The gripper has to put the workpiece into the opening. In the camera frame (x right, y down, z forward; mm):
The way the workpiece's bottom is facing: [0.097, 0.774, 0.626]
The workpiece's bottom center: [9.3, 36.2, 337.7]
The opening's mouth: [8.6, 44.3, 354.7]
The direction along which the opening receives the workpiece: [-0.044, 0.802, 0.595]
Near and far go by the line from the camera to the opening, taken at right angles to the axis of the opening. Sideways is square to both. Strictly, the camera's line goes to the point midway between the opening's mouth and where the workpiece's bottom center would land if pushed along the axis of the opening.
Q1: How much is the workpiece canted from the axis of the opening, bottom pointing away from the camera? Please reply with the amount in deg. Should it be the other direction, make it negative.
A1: 3
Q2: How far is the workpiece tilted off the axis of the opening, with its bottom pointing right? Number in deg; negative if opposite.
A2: 8
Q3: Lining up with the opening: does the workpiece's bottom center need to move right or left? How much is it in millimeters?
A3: Left, 0.6 mm
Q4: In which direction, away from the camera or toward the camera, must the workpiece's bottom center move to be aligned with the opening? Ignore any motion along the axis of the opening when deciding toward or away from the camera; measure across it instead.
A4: Away
